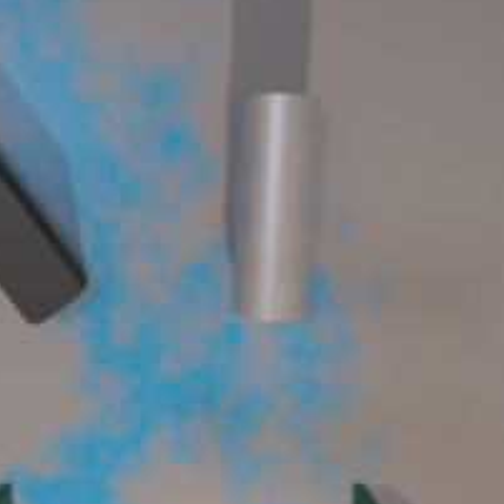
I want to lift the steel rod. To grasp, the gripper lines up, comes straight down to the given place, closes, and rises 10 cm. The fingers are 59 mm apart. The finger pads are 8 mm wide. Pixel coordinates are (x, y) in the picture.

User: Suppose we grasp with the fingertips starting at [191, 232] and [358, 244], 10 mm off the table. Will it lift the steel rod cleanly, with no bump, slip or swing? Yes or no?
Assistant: Yes
